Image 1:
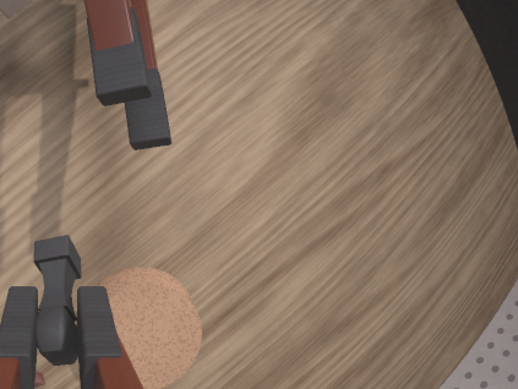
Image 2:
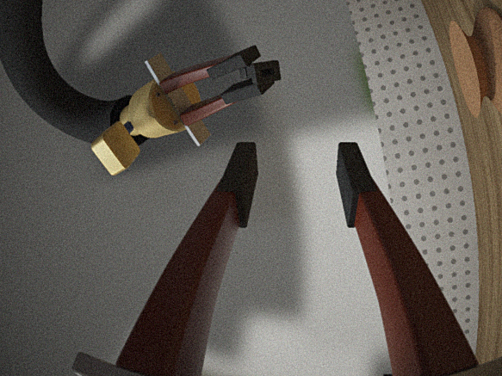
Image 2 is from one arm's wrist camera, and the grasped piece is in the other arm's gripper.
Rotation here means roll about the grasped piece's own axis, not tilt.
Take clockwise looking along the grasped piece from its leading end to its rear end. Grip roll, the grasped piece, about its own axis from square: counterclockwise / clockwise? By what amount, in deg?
Clockwise, 19°
